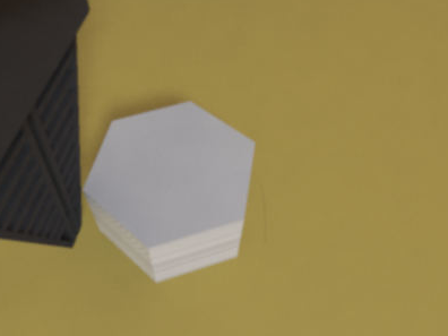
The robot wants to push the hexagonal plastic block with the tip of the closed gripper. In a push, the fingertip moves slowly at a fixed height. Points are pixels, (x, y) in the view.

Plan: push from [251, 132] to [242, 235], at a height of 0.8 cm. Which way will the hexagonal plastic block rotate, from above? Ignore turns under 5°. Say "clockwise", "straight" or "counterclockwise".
clockwise

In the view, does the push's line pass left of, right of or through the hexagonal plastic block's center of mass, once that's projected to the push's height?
Right of it

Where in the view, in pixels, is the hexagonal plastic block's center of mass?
[173, 188]

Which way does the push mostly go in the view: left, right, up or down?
down
